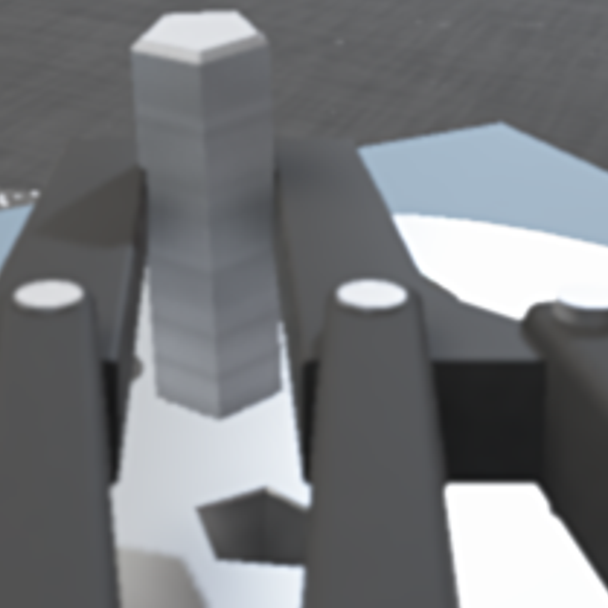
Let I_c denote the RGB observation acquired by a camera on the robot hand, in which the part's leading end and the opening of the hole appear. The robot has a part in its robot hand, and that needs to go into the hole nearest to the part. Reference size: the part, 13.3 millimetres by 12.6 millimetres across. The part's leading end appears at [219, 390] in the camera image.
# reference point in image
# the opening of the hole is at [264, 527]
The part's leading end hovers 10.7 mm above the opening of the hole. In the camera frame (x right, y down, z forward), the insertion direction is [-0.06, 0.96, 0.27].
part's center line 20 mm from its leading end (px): [210, 218]
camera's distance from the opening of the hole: 16.5 cm
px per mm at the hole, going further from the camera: 5.8
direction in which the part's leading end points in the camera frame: [0.05, 0.94, 0.33]
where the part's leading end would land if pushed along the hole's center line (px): [213, 479]
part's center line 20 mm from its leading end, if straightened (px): [231, 214]
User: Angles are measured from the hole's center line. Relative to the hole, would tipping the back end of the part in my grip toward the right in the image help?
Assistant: Yes
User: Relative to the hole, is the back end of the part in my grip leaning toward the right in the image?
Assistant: No
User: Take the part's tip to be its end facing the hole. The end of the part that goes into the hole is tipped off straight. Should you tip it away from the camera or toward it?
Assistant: toward
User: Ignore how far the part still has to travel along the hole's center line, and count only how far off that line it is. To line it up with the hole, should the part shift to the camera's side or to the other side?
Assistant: the camera's side
